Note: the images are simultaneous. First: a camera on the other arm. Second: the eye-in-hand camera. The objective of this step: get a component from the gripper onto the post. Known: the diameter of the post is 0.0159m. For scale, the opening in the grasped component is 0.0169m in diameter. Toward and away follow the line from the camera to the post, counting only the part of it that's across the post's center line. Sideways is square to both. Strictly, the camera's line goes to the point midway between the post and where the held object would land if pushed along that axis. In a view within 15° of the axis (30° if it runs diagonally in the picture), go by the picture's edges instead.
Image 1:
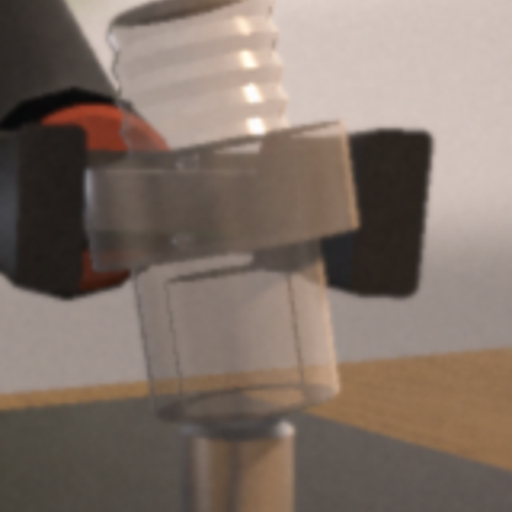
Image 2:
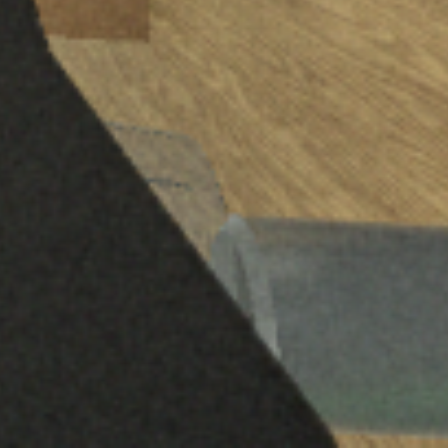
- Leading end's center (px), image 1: (244, 402)
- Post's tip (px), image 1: (236, 420)
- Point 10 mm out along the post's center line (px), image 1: (235, 352)
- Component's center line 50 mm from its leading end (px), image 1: (191, 44)
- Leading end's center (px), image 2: (184, 288)
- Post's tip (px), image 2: (231, 316)
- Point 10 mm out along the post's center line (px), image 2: (124, 311)
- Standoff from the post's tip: 3 mm
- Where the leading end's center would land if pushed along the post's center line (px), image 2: (218, 290)
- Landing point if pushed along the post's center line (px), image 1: (244, 425)

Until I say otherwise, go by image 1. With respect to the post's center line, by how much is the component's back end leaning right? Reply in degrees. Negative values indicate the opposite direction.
-8

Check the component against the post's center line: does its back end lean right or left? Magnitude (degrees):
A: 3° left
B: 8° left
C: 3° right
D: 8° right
B

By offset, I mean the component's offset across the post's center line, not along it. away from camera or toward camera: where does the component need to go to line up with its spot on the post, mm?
away from camera, 3 mm

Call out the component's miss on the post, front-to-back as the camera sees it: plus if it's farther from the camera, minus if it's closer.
-3 mm

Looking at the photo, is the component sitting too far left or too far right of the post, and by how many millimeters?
Too far right, 1 mm
